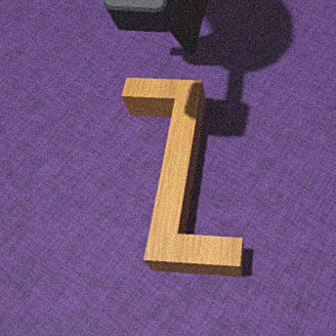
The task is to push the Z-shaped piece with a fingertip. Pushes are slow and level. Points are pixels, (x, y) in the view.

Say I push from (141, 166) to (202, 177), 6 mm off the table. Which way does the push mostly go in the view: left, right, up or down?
right

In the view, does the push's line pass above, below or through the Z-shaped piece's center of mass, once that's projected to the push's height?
Through it

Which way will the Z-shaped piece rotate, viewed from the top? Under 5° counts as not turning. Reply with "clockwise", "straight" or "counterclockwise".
straight
